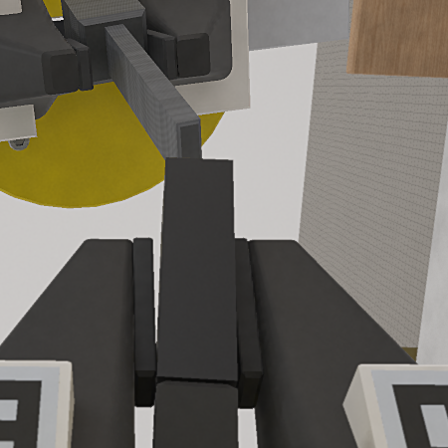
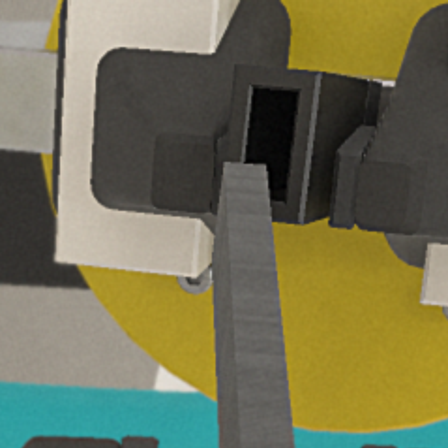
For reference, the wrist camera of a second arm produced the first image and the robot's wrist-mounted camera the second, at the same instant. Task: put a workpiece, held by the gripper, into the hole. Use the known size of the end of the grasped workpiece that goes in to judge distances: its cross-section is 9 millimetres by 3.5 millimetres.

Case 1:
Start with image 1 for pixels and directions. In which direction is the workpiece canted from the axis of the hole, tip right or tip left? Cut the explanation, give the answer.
right
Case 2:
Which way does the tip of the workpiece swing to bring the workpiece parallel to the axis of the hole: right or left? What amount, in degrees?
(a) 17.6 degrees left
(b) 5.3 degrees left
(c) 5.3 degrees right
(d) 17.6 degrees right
a
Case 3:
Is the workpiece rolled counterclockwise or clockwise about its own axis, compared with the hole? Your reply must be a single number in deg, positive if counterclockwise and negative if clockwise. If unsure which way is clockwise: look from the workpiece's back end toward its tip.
-3.2
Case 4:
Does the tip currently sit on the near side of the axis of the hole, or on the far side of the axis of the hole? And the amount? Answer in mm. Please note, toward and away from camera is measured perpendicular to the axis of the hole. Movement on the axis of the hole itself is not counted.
far side, 5.2 mm
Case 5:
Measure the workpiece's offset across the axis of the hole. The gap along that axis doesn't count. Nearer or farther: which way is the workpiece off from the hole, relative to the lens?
Farther
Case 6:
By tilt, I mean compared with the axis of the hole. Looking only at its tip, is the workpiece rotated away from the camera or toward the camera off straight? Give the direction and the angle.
Toward the camera, 23.3°
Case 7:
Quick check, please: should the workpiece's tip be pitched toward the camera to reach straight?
No
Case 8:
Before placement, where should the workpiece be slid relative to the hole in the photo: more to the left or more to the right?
It should be slid more to the right.
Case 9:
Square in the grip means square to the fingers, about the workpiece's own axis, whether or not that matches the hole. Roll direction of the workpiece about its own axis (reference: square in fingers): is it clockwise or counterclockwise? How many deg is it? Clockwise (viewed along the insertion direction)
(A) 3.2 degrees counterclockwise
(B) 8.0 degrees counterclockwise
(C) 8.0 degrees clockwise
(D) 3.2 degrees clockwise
D
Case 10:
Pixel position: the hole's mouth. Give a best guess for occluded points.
(195, 192)
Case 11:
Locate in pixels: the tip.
(190, 152)
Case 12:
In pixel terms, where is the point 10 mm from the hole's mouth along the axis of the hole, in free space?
(196, 132)
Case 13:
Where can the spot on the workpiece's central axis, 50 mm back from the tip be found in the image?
(111, 43)
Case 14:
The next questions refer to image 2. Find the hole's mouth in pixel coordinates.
(268, 145)
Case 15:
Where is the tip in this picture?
(237, 210)
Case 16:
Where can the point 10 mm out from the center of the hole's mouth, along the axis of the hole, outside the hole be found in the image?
(243, 146)
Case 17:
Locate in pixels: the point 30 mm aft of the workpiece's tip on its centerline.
(252, 414)
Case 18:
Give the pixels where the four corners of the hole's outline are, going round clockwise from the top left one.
(251, 87), (297, 91), (284, 202), (239, 197)
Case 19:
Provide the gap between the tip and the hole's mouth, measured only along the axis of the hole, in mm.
11.2 mm
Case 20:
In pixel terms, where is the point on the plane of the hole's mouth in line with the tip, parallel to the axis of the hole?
(265, 204)
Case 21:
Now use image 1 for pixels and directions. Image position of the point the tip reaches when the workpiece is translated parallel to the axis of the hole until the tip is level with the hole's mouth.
(189, 217)
